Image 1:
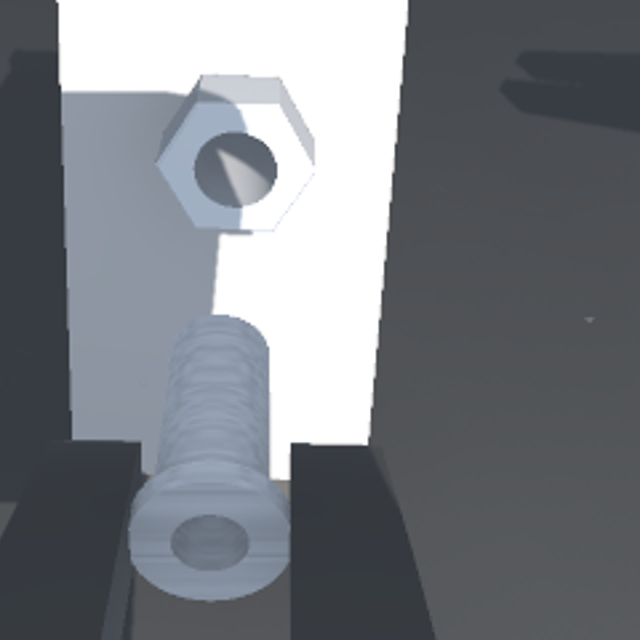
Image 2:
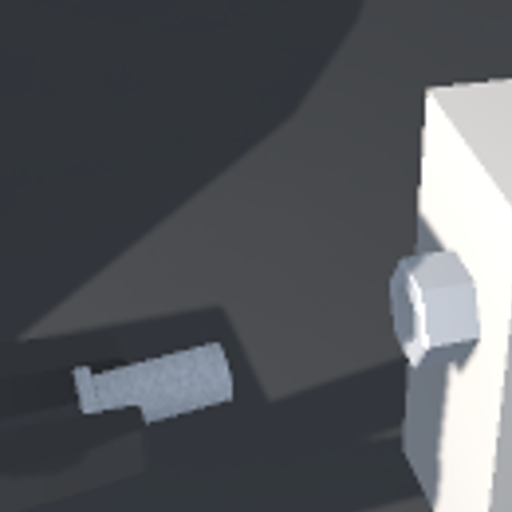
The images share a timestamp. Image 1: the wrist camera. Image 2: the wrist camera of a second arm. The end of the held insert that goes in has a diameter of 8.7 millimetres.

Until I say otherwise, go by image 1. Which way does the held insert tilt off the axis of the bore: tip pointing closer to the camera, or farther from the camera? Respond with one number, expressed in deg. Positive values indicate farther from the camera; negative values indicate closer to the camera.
-5

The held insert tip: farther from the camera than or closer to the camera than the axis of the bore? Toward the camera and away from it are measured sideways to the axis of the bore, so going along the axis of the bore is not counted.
farther

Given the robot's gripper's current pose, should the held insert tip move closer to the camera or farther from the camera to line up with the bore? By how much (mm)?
4.4 mm closer

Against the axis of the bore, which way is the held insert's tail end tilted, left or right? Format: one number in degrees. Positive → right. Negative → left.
+2
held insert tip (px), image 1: (219, 354)
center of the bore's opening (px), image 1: (235, 170)
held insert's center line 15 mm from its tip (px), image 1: (212, 485)
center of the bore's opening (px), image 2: (406, 314)
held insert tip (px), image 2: (224, 370)
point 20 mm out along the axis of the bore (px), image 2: (279, 337)
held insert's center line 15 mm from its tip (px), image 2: (121, 399)
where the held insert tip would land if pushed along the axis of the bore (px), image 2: (404, 335)
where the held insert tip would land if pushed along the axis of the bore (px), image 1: (233, 206)
